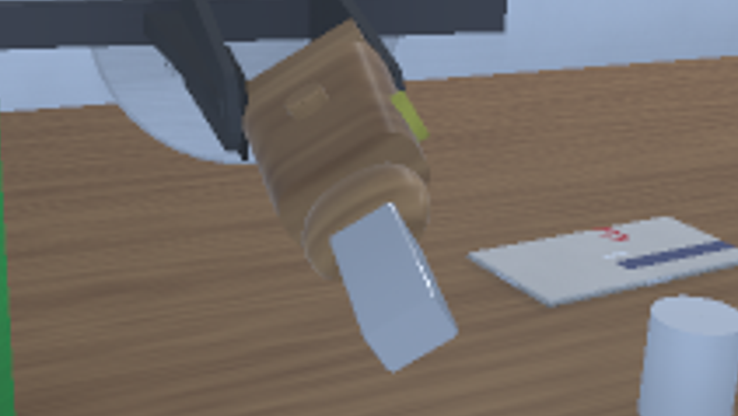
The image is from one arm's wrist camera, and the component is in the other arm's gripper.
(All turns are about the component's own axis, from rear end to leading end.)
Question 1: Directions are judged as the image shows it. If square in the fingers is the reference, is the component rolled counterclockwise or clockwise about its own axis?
Counterclockwise
